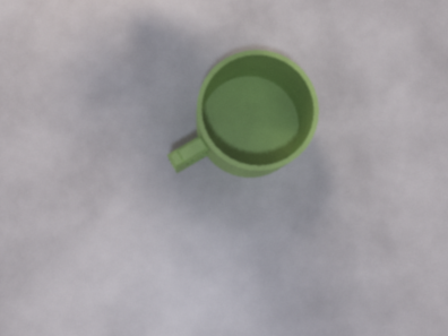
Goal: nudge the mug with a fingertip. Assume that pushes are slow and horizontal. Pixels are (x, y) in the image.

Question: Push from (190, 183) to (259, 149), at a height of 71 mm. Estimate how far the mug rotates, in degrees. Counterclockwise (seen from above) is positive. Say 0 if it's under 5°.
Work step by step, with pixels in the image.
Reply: In the image, it goes mostly right.
The center of mass is at (246, 122). Projected to the push's height, it's at (250, 114).
The push's line passes below the center of mass.
Pushing right, below the center of mass, turns it counterclockwise.
Answer: 23
